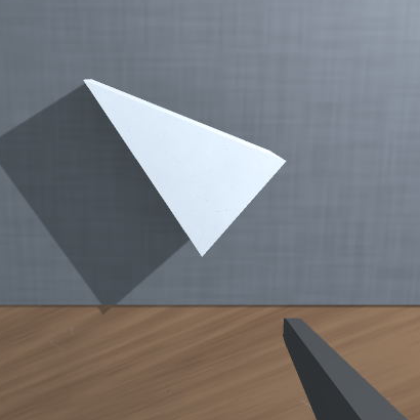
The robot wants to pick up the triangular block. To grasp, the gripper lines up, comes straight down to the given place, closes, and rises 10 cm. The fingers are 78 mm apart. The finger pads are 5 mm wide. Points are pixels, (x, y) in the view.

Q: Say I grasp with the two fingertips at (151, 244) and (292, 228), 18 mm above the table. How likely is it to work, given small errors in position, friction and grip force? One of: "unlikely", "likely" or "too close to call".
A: too close to call
